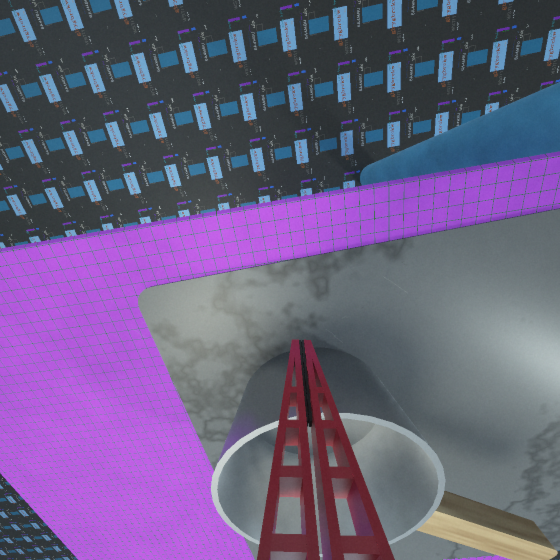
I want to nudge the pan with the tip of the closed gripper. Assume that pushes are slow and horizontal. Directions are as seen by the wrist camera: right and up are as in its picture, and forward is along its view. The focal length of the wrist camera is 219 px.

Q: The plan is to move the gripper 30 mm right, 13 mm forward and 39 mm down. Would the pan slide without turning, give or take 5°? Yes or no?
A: No

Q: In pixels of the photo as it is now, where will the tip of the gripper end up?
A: [350, 403]

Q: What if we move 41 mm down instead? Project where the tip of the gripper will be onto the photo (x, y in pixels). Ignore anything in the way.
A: [301, 422]

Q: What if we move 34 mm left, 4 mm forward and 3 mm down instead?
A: [235, 346]

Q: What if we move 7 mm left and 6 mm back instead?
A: [288, 346]

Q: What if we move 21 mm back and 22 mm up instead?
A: [306, 303]

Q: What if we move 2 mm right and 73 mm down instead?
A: [304, 484]

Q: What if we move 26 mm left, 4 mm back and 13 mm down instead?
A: [249, 371]

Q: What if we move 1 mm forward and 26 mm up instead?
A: [301, 292]

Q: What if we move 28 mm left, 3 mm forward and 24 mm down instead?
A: [246, 386]
